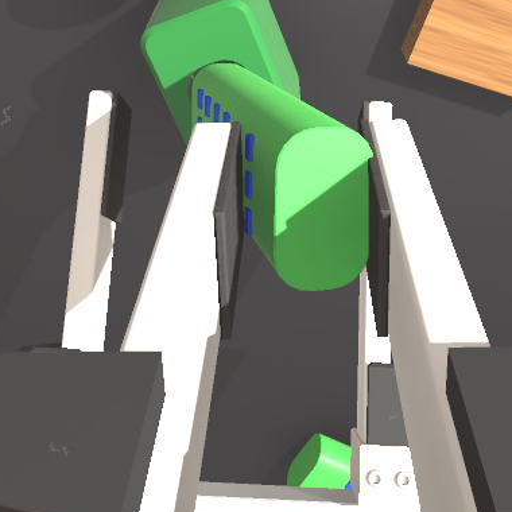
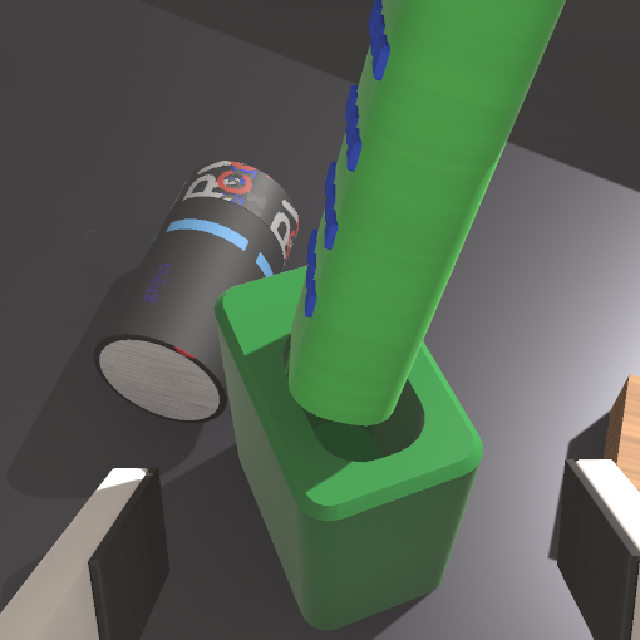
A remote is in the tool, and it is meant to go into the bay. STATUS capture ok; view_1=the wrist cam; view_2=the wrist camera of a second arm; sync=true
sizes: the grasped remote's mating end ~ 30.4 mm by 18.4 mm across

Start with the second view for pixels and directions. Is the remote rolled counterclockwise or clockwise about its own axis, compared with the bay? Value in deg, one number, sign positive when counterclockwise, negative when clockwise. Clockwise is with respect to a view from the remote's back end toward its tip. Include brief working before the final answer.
Across its tip, its midline runs from x=289, y=354 to x=391, y=375
Matched to the bay, that would run from x=293, y=368 to x=386, y=361
So it's rolled about 24° clockwise
Answer: -24
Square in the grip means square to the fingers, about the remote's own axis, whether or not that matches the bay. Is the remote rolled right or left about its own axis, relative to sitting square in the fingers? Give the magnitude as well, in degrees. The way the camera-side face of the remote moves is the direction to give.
3° left
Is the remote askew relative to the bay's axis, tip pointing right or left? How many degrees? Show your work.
Tip at x=341, y=365
50 mm back along its center line: x=439, y=79
If it were straight, that would be at x=348, y=113
The difference has a component of 92.0 px right
At about 7.83 px/mm, that's 92.0 / 7.83 = 11.7 mm
Its back end leans asin(11.7 / 50) = 14° that way, so its tip points left
Answer: 14° left
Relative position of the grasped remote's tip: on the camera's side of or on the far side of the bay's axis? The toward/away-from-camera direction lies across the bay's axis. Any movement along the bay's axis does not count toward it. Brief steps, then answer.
The second view: tip at x=341, y=365, bay at x=351, y=385
The first view: tip at x=222, y=114, bay at x=230, y=110
Let g be the gap along the axis, d the offset away from the second view's camera, and s the offset to the right in the second view
s ≈ -2.0 mm
In the second view it looks 3.4 mm out along the axis: 0.59 g + 0.81 d + 0.01 s = 3.4
In the first view it looks 1.5 mm out along the axis: 0.41 g - 0.91 d - 0.06 s = 1.5
Solving: g = 4.9 mm, d = 0.7 mm
Answer: far side
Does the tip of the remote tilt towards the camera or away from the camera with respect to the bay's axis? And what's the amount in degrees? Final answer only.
14° towards
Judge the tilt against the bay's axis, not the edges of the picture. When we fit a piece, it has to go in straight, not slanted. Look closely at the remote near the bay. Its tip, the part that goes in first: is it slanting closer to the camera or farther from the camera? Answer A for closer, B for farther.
A
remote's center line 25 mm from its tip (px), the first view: x=240, y=131
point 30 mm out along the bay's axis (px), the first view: x=224, y=155
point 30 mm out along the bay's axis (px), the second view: x=357, y=264
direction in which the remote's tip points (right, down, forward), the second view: [-0.26, 0.69, 0.67]
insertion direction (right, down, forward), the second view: [-0.02, 0.53, 0.85]
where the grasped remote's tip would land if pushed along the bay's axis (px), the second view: x=340, y=381
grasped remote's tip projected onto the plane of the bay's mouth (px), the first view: x=223, y=107
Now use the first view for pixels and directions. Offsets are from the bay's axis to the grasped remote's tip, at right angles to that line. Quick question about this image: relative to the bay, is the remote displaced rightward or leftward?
It's displaced leftward.
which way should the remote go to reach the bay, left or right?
right
